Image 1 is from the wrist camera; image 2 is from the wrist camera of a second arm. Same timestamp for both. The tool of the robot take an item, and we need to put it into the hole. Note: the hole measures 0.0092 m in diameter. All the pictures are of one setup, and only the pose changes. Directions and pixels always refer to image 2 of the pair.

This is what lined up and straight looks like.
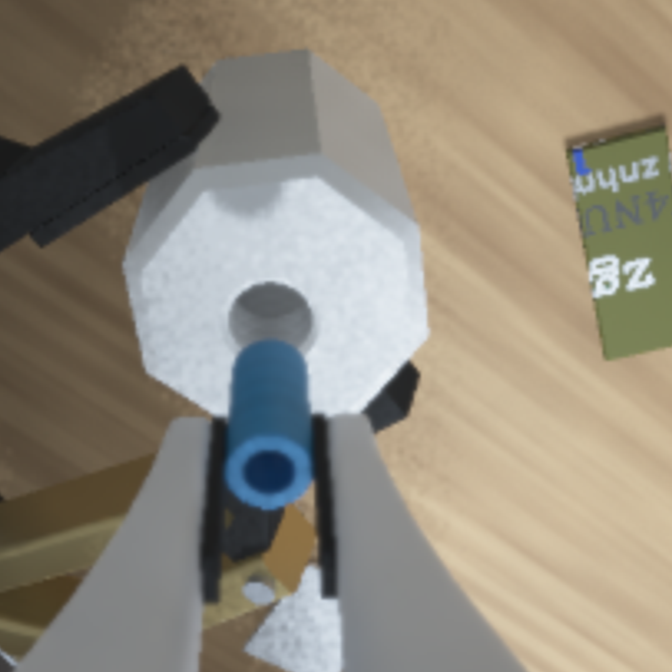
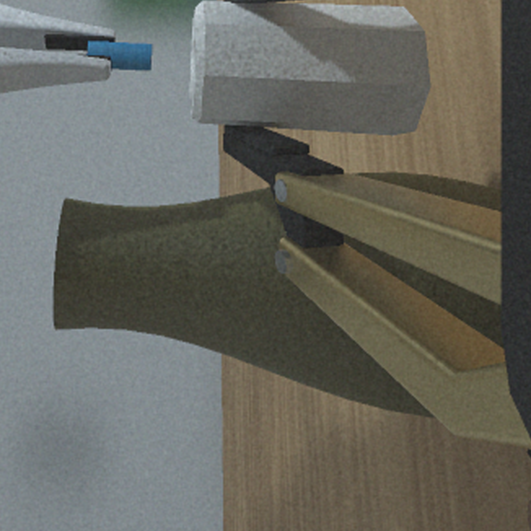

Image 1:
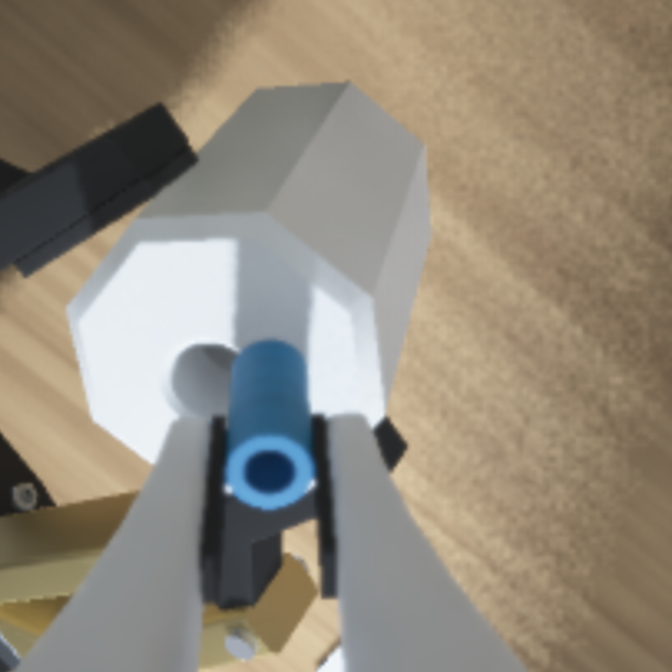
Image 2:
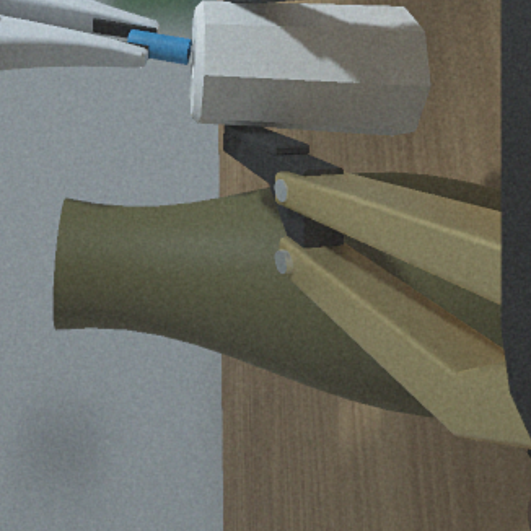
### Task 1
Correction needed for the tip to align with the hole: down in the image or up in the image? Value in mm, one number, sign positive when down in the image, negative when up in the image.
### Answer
2.0
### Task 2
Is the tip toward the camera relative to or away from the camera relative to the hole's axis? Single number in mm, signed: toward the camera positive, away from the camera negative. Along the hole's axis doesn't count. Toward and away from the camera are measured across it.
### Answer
-6.6
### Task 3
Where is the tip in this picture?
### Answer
(189, 52)
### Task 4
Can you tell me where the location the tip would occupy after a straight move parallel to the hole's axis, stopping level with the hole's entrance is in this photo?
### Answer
(192, 52)
